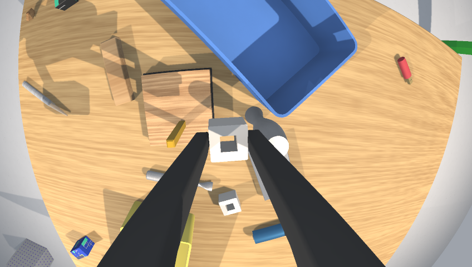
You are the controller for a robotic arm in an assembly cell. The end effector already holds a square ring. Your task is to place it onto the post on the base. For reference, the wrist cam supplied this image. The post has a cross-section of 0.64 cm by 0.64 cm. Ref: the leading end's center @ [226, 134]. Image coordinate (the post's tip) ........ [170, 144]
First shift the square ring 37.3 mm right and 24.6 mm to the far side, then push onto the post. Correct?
No. That move goes the wrong way. Tilt the square ring's tail end 2° left, pivoting on its leading end. Shift the square ring 37.3 mm left and 24.6 mm to the far side. Then guide it straight on.
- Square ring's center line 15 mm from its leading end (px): [228, 141]
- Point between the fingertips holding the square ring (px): [227, 137]
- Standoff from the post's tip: 12.5 mm
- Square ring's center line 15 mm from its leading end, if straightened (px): [227, 141]
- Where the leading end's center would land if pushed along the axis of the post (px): [225, 128]
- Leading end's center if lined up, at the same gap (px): [166, 150]
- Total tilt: 2°
